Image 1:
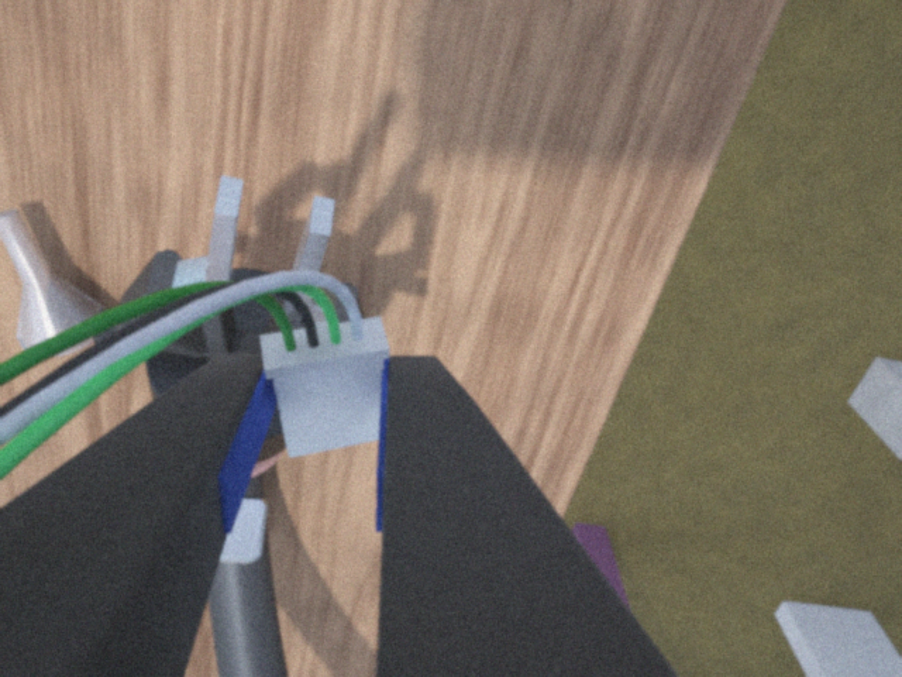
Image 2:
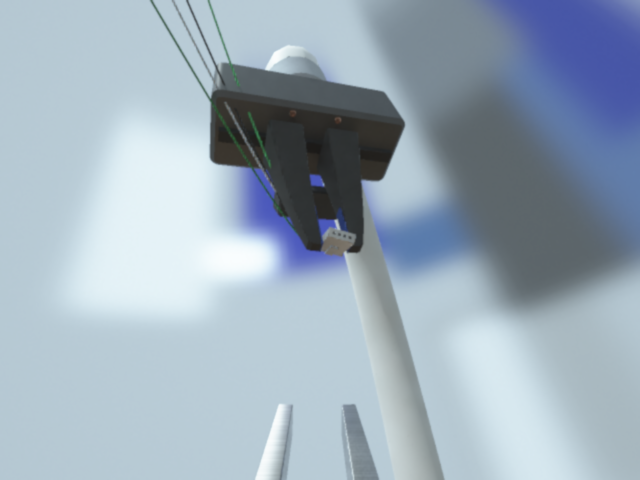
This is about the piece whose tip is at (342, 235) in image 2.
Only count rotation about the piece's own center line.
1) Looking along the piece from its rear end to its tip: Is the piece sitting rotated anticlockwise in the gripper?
Yes
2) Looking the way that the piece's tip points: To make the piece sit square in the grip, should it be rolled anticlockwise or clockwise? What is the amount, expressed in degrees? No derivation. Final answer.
Clockwise, 13°
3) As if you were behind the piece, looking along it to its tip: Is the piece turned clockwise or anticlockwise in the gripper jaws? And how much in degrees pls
Anticlockwise, 13°
